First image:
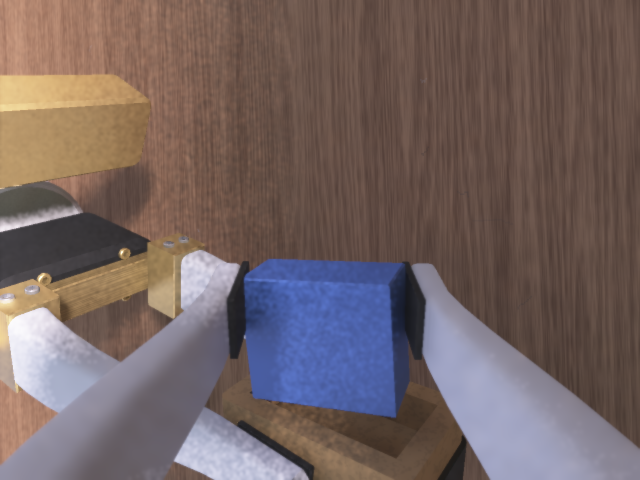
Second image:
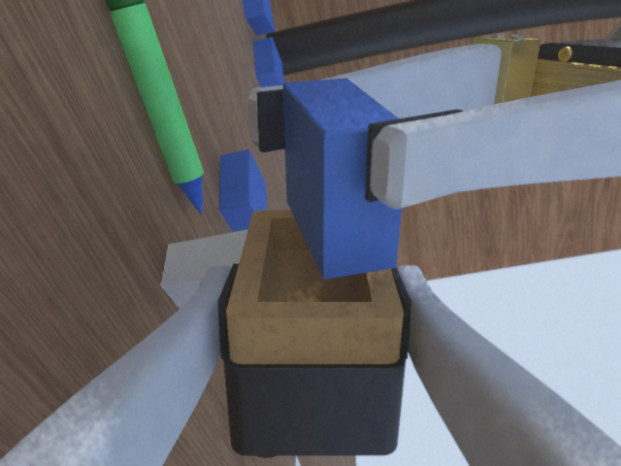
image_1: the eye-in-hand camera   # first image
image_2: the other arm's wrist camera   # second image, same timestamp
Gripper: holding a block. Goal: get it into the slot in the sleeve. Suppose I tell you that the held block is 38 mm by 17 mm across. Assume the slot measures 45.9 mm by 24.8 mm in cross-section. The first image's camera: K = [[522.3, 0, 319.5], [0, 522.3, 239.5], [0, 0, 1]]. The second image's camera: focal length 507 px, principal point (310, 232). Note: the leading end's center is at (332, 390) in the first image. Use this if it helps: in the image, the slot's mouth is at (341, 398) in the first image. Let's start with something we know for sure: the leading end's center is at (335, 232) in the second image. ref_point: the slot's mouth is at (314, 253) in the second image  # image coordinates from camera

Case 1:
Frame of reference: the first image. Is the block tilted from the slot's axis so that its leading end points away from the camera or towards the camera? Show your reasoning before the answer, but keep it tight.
If it were straight, the block would be seen about 56° from end-on
It's seen about 59° from end-on
Its tail end leans 59 - 56 = 3° away from the camera, so its leading end points towards the camera
Answer: towards
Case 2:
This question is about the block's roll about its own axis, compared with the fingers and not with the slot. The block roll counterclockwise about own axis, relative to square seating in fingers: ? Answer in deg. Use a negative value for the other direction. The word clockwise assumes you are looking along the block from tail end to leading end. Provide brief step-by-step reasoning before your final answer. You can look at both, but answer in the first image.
Across its leading end, its midline runs from (268, 382) to (401, 399)
Square in the fingers, that would run from (262, 395) to (402, 386)
So it's rolled about 20° clockwise
Answer: -20
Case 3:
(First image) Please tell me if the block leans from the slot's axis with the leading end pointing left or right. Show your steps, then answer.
Leading end at (332, 390)
30 mm back along its center line: (323, 283)
If it were straight, that would be at (332, 286)
The difference has a component of 9.9 px left
At about 4.03 px/mm, that's 9.9 / 4.03 = 2.5 mm
Its tail end leans asin(2.5 / 30) = 5° that way, so its leading end points right
Answer: right
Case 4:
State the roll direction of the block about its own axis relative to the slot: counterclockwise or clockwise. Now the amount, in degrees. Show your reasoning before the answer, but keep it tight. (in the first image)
Across its leading end, its midline runs from (268, 382) to (401, 399)
Matched to the slot, that would run from (277, 374) to (395, 409)
So it's rolled about 14° counterclockwise
Answer: 14° counterclockwise
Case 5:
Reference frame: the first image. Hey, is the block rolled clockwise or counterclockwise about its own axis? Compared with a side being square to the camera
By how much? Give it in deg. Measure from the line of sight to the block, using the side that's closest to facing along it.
22° clockwise
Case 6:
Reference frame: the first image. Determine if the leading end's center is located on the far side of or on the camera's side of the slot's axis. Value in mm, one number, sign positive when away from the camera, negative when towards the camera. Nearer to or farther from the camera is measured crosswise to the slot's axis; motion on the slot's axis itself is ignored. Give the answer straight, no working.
-4.7
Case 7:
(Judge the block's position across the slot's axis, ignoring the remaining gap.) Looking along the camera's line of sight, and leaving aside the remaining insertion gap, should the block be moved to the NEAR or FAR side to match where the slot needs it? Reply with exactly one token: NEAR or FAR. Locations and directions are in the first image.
FAR
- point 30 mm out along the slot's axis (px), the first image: (343, 299)
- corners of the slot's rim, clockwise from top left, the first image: (249, 392), (301, 354), (437, 405), (396, 458)
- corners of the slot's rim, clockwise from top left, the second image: (271, 217), (355, 217), (372, 301), (257, 301)
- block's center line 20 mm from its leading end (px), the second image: (336, 158)
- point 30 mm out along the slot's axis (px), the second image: (314, 137)
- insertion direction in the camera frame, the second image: [0.00, 0.91, 0.42]
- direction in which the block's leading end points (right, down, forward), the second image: [0.01, 0.86, 0.51]
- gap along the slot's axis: 5.7 mm
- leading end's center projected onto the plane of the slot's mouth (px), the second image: (334, 252)
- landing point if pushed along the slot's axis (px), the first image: (331, 409)
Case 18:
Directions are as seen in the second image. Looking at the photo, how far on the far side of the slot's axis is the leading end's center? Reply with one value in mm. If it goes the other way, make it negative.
0.4
